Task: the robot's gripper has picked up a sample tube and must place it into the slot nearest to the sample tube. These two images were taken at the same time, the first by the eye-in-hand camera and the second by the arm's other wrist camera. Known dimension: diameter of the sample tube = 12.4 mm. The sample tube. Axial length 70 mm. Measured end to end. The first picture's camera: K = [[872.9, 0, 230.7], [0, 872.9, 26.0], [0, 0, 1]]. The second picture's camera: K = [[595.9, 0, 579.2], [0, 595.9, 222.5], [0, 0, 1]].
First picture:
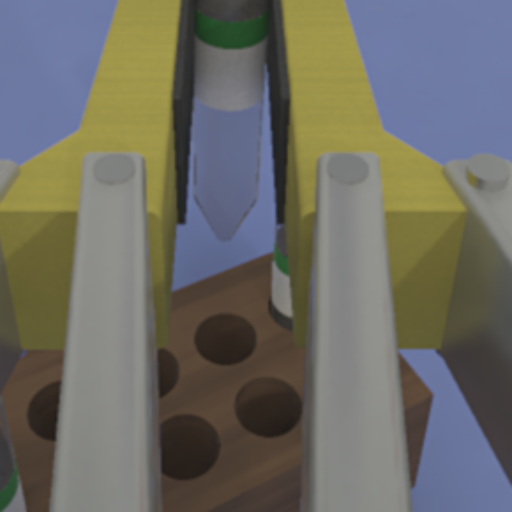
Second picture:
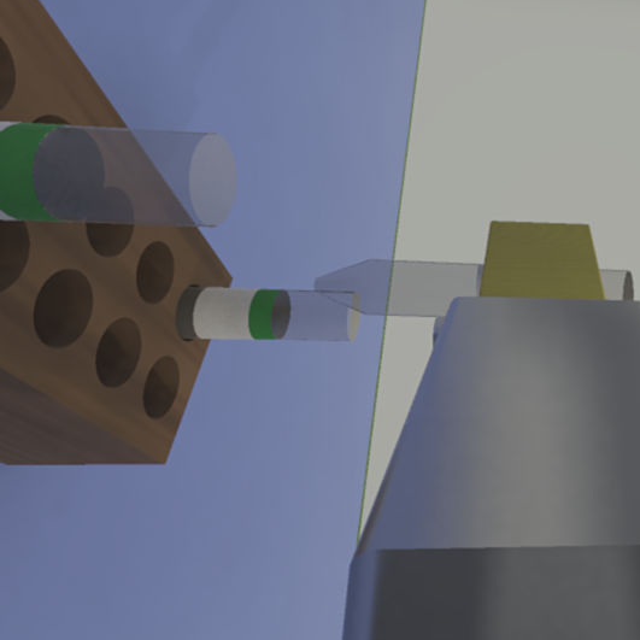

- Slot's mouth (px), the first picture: (225, 338)
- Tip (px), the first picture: (224, 236)
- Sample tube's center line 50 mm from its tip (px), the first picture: (231, 15)
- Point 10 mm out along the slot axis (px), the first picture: (225, 307)
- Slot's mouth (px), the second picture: (156, 272)
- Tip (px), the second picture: (316, 284)
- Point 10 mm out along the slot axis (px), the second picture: (204, 273)
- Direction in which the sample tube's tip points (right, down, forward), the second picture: [-0.99, -0.05, -0.12]
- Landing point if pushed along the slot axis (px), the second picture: (145, 280)
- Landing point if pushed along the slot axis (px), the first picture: (223, 353)

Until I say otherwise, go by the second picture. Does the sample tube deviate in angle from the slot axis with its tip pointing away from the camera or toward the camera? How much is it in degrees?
Toward, 1°

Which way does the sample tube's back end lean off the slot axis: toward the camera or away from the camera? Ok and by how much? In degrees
Away, 1°

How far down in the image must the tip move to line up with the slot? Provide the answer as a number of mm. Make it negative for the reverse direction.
-1.7

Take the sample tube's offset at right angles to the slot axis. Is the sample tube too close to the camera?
Yes.

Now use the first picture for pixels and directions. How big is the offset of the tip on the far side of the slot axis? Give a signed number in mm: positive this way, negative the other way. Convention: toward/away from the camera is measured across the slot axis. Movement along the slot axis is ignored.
-3.8

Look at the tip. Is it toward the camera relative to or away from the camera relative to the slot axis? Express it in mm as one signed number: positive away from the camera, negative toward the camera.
-3.8
